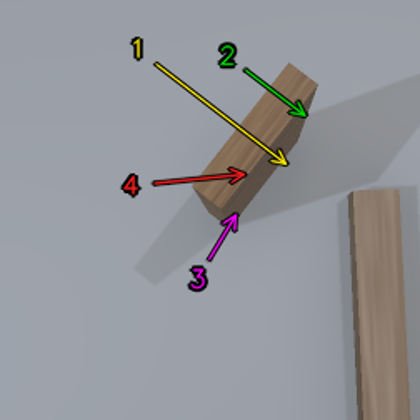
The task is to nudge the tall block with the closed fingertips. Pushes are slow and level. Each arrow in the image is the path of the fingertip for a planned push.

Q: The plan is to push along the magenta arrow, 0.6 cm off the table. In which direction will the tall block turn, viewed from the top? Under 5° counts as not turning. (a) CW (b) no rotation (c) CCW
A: b
